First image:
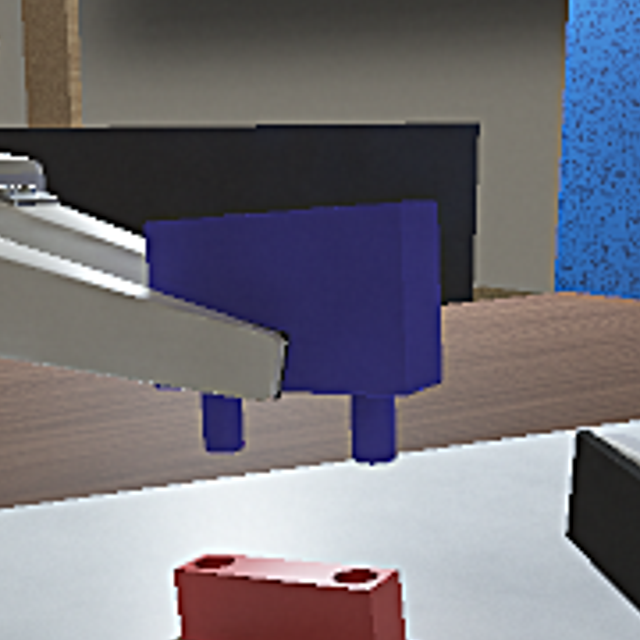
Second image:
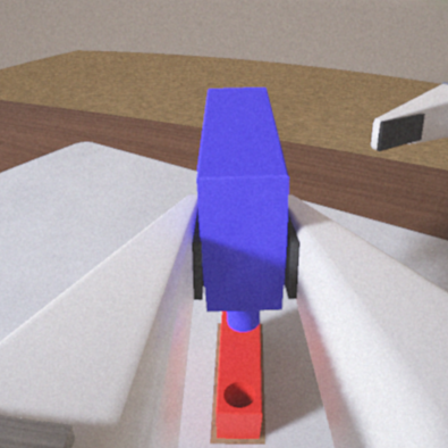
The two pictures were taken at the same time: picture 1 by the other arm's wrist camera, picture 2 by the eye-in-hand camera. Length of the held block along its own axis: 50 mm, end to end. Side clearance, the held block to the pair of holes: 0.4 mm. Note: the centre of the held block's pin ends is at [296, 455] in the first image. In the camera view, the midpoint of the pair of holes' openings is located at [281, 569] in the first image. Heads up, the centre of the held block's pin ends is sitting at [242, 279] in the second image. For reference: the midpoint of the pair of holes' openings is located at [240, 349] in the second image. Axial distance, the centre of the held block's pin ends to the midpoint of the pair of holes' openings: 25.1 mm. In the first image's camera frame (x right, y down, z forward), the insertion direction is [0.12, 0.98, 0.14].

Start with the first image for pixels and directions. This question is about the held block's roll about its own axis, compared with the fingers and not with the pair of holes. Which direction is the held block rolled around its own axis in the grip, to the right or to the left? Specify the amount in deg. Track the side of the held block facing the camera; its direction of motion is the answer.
1 degree left
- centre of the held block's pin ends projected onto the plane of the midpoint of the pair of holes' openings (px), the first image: [309, 572]
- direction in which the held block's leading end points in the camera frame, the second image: [0.04, 0.88, 0.47]
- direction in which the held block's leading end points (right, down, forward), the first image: [0.07, 0.99, 0.14]
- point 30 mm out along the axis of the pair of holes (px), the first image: [265, 431]

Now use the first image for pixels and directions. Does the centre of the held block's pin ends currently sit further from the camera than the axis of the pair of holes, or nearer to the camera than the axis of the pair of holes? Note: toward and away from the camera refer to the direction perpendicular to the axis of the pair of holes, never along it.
nearer

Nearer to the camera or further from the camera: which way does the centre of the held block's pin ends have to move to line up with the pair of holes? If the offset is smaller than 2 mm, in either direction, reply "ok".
further
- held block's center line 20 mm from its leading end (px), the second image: [241, 223]

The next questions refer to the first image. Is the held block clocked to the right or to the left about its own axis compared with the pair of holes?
right
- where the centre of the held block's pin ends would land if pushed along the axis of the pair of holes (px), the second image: [240, 333]

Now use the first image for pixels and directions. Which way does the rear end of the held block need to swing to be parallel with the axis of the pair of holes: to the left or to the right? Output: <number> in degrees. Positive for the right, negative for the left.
-3

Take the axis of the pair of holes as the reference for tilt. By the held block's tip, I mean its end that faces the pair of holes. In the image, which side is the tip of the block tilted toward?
Left
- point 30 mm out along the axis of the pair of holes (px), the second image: [242, 283]
